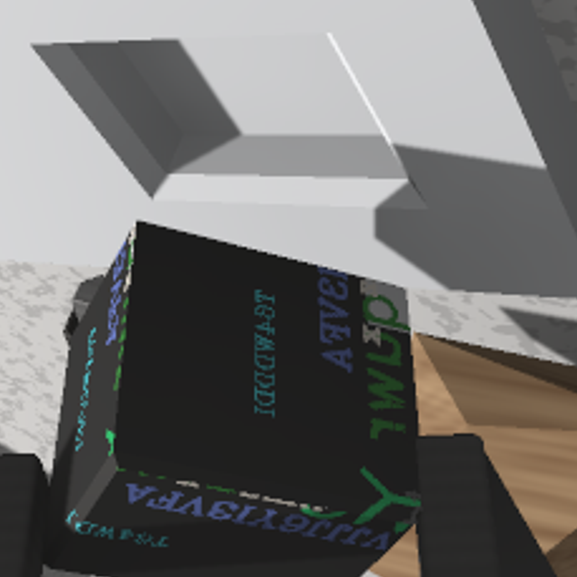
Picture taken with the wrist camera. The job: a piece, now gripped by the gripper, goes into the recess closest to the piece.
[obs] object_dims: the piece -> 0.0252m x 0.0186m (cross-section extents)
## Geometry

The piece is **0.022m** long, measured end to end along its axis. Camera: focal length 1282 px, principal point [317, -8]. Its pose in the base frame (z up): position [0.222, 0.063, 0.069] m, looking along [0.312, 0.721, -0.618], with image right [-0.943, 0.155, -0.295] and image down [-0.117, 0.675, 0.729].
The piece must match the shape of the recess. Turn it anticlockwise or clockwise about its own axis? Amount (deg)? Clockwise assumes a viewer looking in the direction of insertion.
Anticlockwise, 46.3°
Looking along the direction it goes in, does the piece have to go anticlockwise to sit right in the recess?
Yes
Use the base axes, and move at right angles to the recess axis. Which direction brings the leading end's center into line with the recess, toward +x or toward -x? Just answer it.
+x
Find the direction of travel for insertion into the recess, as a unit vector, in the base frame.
[0.00, 0.00, -1.00]
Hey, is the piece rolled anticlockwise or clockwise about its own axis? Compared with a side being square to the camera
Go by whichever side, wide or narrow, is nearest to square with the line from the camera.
Clockwise
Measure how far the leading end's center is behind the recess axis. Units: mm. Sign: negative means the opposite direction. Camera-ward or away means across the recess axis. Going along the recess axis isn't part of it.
+10.2
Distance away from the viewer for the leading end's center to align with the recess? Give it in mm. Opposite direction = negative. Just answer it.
-10.2
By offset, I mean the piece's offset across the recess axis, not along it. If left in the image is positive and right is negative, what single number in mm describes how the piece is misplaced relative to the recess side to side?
-6.6 mm
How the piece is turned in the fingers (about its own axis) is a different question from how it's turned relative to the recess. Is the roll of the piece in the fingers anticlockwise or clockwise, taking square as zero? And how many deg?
Clockwise, 26.6°
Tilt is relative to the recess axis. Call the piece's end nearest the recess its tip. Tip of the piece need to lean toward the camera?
Yes
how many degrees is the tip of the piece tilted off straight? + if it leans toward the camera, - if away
-12.8°
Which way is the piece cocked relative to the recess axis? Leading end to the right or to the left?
Left
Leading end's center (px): [235, 307]
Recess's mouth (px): [229, 127]
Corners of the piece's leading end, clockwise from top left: [142, 221], [394, 284], [316, 381], [81, 328]
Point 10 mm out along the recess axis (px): [190, 220]
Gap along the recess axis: 11.2 mm
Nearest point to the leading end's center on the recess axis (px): [185, 232]
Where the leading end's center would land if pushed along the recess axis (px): [274, 204]
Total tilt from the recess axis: 20.3°
